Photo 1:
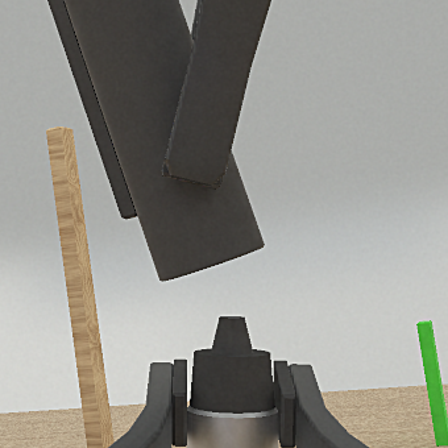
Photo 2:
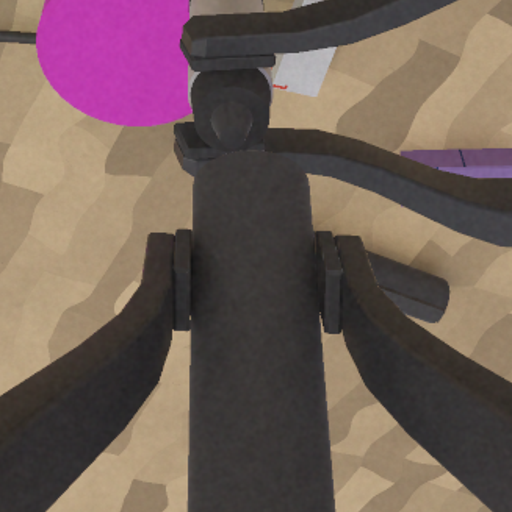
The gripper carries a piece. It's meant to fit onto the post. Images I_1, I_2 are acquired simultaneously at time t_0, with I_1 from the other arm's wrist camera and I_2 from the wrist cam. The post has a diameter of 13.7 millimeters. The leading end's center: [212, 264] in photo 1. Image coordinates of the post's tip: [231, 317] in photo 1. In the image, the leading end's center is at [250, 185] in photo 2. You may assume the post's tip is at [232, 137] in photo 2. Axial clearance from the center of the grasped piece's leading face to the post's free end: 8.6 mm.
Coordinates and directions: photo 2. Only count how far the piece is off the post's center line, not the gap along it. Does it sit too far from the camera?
Yes.
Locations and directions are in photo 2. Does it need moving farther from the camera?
No.
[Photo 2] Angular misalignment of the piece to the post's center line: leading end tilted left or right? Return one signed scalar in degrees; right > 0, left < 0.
+2
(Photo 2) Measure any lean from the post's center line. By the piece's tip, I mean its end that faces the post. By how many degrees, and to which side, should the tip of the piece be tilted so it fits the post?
2° to the left
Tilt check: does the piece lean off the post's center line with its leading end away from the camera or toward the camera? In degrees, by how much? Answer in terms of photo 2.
toward, 19 degrees
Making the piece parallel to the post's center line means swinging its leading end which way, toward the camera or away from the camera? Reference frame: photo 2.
away
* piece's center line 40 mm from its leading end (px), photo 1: [131, 30]
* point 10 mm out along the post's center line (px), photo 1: [231, 255]
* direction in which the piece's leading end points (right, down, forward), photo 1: [0.32, 0.94, -0.07]
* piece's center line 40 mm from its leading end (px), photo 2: [258, 438]
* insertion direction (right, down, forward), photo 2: [0.03, -0.44, 0.90]
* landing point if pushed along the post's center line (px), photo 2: [248, 156]
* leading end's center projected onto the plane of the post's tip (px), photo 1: [212, 318]
